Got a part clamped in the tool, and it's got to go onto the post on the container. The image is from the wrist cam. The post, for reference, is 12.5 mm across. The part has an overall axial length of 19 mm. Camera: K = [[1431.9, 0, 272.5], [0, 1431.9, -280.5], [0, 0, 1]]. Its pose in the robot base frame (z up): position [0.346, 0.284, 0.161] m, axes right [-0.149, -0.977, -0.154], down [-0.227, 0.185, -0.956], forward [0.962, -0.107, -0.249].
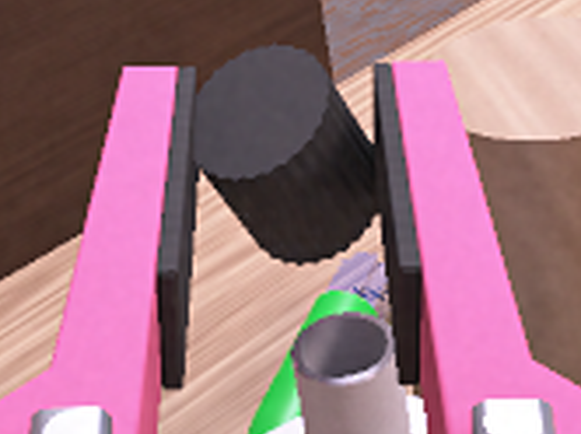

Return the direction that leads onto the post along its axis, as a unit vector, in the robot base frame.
[0.00, 0.00, -1.00]

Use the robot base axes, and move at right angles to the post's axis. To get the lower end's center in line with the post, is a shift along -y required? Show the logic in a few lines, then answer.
Move right ≈ 0.3 mm, along [-0.09, -1.00, 0.00]
Move farther from the camera ≈ -15.7 mm, along [1.00, -0.09, 0.00]
y: 0.3 × -1.0 + -15.7 × -0.09 = 1.1 mm
Answer: no

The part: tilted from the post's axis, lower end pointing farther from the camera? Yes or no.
yes

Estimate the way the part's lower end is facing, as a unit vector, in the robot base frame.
[0.30, -0.32, -0.90]

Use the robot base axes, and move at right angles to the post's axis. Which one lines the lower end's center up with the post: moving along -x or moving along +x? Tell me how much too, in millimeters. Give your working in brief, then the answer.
Move right ≈ 0.3 mm, along [-0.09, -1.00, 0.00]
Move farther from the camera ≈ -15.7 mm, along [1.00, -0.09, 0.00]
x: 0.3 × -0.09 + -15.7 × 1.0 = -15.7 mm
Answer: -x, 15.7 mm

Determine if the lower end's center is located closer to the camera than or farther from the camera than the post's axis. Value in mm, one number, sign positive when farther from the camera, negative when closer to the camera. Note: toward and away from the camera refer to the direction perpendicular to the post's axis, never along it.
15.7

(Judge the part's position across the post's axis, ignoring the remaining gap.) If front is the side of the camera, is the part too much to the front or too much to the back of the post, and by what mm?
Too much to the back, 15.7 mm.

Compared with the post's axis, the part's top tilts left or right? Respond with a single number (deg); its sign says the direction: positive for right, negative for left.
-17

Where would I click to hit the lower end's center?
x=316, y=196

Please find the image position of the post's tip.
x=343, y=346

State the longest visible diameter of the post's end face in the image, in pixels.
108 px

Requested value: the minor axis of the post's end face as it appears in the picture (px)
72 px

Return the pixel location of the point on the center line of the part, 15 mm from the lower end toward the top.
x=268, y=126

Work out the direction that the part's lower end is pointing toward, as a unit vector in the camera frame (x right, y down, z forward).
[0.40, 0.73, 0.55]

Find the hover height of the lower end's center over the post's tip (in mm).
9.9 mm

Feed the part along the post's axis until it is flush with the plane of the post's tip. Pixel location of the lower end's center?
x=328, y=264

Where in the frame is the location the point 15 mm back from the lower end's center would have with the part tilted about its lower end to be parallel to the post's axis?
x=298, y=89
